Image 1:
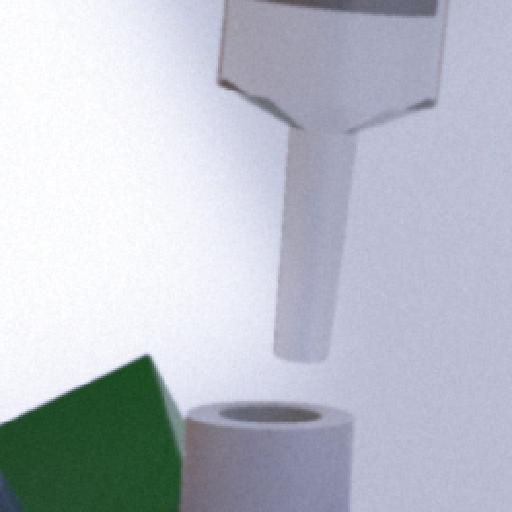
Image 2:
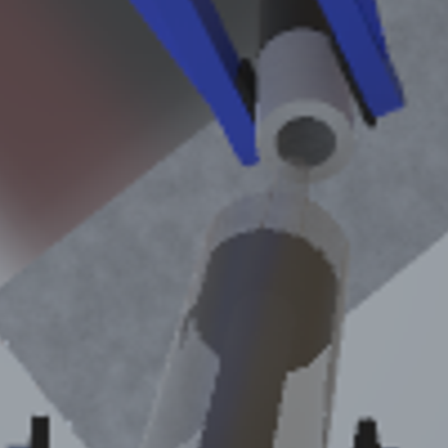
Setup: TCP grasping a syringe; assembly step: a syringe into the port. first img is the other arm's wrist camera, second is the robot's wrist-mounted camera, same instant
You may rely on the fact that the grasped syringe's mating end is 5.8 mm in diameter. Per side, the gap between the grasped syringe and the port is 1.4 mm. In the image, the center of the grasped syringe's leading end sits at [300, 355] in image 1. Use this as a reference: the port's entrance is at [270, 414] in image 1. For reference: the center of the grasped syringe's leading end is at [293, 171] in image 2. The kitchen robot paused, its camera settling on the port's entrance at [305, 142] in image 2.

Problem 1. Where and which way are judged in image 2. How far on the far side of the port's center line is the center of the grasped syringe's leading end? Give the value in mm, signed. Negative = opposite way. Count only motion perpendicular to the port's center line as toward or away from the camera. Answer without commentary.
1

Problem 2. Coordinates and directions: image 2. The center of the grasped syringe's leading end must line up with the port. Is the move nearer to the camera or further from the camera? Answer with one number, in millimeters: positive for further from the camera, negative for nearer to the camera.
-1

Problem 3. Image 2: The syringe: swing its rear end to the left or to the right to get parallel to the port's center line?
right

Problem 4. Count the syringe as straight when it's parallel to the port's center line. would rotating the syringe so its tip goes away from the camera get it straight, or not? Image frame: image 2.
no

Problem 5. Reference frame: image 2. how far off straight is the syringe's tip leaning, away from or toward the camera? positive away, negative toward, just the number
+7°

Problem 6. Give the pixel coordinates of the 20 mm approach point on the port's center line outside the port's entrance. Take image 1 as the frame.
[283, 173]

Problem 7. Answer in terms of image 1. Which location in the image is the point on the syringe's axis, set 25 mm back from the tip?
[331, 60]

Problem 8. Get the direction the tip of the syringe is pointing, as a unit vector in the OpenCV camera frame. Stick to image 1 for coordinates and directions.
[-0.11, 0.99, 0.07]

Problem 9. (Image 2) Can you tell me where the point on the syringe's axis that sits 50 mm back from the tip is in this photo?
[247, 393]

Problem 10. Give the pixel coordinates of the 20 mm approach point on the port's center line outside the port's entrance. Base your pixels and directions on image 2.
[308, 229]

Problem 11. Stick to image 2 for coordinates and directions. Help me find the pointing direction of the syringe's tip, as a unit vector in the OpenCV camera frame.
[0.23, -0.51, 0.83]

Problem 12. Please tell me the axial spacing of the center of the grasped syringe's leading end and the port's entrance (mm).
5 mm

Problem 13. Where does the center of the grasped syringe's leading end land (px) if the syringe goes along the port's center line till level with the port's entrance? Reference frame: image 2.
[293, 151]

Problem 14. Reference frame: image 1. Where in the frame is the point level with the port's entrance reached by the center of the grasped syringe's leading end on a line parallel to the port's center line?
[297, 414]
